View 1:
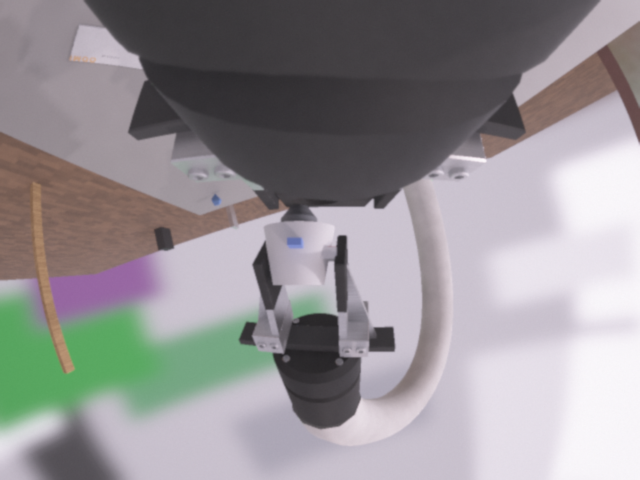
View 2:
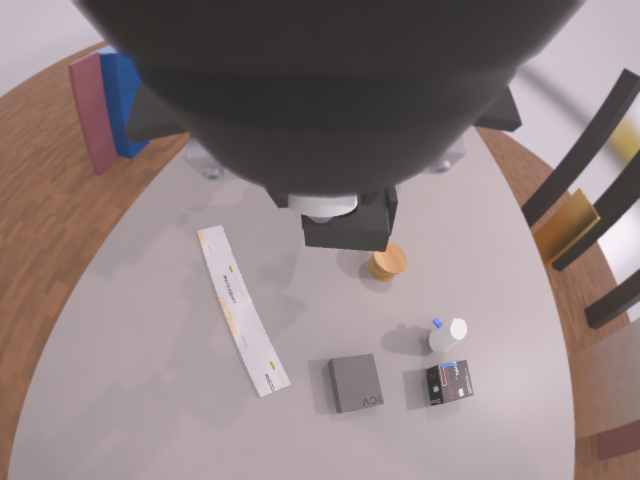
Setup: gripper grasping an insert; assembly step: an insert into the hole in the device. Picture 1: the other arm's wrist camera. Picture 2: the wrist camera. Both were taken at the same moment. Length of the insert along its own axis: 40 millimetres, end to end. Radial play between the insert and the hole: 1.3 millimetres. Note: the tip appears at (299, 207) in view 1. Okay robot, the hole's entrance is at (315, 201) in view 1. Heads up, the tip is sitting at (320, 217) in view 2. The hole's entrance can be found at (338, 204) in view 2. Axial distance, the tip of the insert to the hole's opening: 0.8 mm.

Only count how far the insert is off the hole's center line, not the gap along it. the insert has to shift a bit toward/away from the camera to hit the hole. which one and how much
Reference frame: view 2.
away, 11.6 mm
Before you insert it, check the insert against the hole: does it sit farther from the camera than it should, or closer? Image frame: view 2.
Closer
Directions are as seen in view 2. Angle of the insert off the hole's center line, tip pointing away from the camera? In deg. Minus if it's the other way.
-8
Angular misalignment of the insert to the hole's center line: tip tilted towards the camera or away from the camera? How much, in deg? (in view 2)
8 degrees towards
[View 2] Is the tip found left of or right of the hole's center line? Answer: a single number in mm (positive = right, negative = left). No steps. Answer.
-9.7
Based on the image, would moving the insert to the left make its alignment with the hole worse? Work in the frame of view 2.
Yes
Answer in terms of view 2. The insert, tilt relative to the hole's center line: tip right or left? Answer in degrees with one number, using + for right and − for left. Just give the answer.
-1
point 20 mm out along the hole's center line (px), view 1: (315, 243)
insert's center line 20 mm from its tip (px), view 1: (298, 245)
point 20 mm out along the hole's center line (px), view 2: (339, 175)
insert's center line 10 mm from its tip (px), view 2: (320, 201)
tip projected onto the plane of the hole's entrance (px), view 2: (321, 218)
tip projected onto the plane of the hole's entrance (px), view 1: (299, 205)
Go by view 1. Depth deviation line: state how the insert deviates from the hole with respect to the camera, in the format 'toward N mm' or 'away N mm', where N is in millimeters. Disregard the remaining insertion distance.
away 12.9 mm
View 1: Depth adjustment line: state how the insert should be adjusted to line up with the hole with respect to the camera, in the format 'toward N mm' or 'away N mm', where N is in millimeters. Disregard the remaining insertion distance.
toward 12.9 mm
